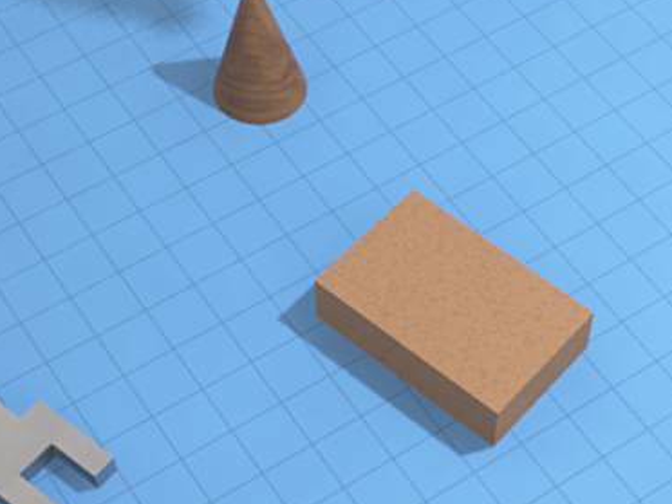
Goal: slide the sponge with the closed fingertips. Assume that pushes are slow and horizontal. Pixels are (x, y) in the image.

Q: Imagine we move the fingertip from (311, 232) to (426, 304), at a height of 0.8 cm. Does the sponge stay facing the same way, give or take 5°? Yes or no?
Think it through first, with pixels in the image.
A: In the image, it goes mostly right.
The center of mass is at (452, 314). Projected to the push's height, it's at (452, 320).
The push's line passes through the center of mass.
Pushing right, through the center of mass, slides it with almost no turn.
Answer: Yes
